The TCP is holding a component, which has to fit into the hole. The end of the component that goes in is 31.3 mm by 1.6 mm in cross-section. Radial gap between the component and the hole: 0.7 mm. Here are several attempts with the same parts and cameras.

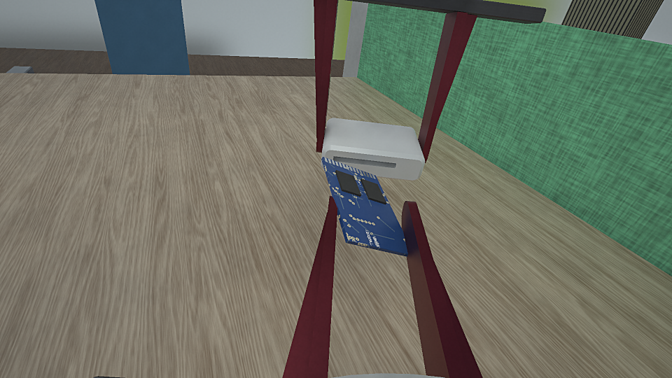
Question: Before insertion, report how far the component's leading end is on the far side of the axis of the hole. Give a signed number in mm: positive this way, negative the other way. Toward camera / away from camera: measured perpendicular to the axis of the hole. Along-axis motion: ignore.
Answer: -2.3
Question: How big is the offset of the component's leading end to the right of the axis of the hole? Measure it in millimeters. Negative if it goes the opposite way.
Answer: -7.7
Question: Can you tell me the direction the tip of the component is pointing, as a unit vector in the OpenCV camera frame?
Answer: [-0.20, -0.62, 0.76]
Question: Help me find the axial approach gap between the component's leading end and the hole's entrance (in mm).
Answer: 8.1 mm

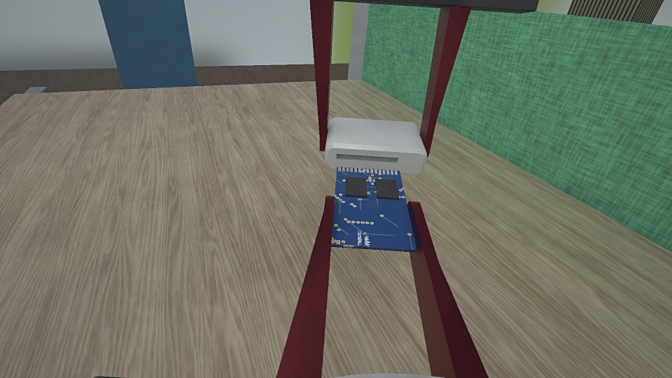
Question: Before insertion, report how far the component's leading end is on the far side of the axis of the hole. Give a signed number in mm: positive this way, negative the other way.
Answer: 0.0
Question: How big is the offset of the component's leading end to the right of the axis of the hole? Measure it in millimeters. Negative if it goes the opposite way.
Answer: 0.0
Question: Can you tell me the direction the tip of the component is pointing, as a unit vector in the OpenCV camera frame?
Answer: [0.04, -0.58, 0.81]
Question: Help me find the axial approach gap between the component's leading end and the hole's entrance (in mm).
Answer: 11.2 mm

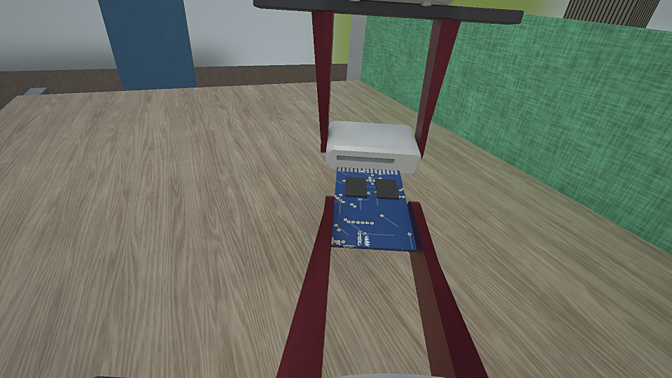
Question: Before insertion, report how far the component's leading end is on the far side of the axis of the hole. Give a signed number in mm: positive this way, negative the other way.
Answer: -6.7
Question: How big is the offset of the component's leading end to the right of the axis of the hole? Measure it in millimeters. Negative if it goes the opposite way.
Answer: 1.0
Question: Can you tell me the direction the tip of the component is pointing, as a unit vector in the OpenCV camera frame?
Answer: [0.04, -0.58, 0.81]
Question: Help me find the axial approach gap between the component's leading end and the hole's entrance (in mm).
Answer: 21.3 mm

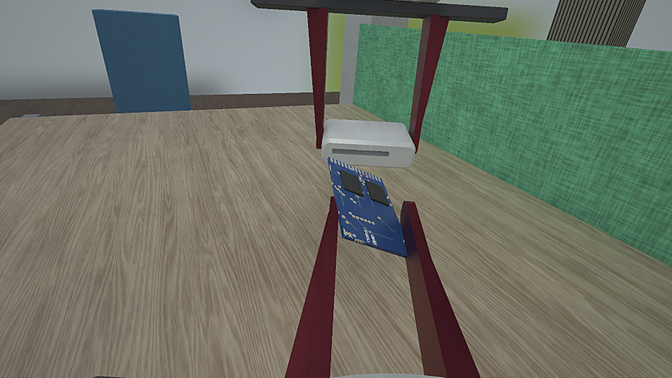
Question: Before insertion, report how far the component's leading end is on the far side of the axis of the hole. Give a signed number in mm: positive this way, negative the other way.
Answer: -3.3
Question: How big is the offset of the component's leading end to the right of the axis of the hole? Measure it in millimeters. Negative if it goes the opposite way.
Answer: -3.7
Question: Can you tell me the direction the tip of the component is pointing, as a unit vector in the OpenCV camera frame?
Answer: [-0.13, -0.59, 0.80]
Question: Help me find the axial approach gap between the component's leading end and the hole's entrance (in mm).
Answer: 25.4 mm

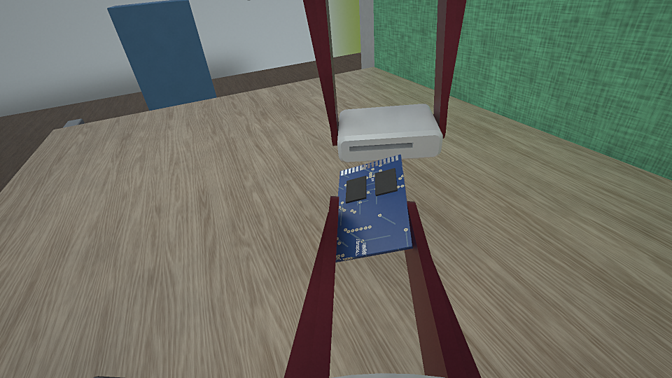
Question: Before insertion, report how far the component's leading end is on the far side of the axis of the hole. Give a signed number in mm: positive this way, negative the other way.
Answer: 1.4
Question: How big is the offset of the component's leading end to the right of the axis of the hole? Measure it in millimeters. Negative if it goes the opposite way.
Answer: -6.4
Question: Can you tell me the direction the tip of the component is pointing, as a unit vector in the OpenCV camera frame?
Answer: [0.06, -0.69, 0.72]
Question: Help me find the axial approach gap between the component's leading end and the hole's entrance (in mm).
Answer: 12.1 mm

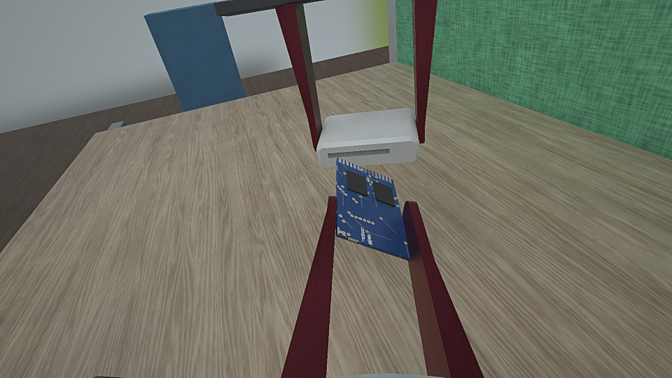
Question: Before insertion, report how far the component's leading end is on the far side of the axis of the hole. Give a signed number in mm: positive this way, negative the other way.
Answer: 1.8
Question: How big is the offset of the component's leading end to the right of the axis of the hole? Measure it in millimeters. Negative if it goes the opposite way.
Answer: 4.2
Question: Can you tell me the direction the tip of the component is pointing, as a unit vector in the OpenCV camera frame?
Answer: [0.00, -0.58, 0.81]
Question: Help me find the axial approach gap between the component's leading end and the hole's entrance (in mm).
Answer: 11.8 mm

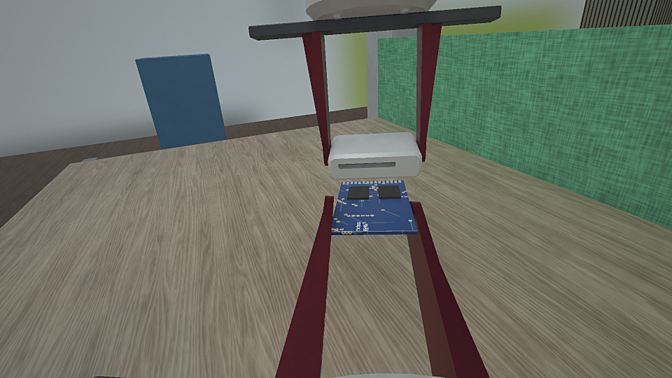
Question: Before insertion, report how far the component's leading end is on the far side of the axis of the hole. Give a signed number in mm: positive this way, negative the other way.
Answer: -1.1
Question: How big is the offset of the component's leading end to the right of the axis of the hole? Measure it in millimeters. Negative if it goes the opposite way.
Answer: 2.5
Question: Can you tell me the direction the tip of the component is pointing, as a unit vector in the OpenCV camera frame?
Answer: [0.10, -0.35, 0.93]
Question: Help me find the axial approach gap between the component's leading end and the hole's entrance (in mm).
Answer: 23.0 mm
